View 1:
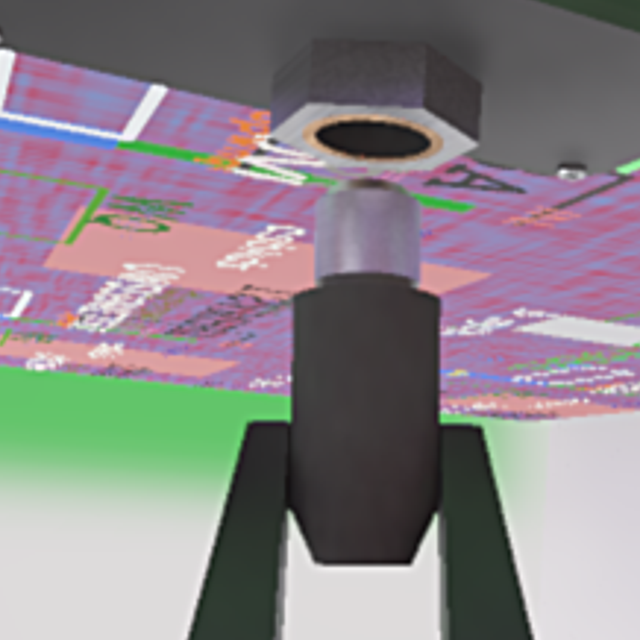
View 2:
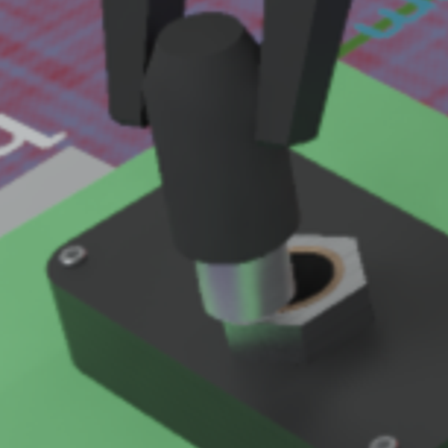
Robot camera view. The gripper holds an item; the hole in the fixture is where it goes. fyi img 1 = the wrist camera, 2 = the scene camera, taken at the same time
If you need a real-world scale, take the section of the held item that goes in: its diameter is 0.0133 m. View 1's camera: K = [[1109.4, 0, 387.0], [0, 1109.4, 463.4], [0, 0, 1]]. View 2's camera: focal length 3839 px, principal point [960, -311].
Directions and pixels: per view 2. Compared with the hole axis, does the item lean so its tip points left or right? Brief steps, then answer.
Tip at [251, 305]
30 mm back along its center line: [219, 135]
If it were straight, that would be at [207, 136]
The difference has a component of 12.1 px right
At about 7.15 px/mm, that's 12.1 / 7.15 = 1.7 mm
Its rear end leans asin(1.7 / 30) = 3° that way, so its tip points left
Answer: Left
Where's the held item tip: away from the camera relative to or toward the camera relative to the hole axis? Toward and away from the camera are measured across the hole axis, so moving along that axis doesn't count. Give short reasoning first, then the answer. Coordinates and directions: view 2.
View 2: tip at [251, 305], hole at [289, 279]
View 1: tip at [368, 190], hole at [373, 140]
Let g be the gap along the axis, d the offset away from view 2's camera, and s the offset to the right in view 2
s ≈ -6.4 mm
In view 2 it looks -2.2 mm out along the axis: 0.83 g + 0.56 d = -2.2
In view 1 it looks 6.1 mm out along the axis: 0.95 g - 0.25 d - 0.19 s = 6.1
Solving: g = 3.0 mm, d = -8.3 mm
Answer: Toward
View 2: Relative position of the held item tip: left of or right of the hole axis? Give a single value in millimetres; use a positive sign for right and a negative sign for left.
-6.4
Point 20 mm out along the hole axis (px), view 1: [361, 310]
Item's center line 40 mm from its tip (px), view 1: [363, 508]
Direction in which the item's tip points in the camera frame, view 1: [0.01, -1.00, 0.07]
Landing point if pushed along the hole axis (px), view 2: [255, 321]
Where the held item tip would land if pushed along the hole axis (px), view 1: [370, 167]
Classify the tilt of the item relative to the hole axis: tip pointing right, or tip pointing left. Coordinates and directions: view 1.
Left
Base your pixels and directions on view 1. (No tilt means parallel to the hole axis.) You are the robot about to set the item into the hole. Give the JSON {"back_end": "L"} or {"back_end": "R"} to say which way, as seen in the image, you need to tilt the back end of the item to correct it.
{"back_end": "L"}
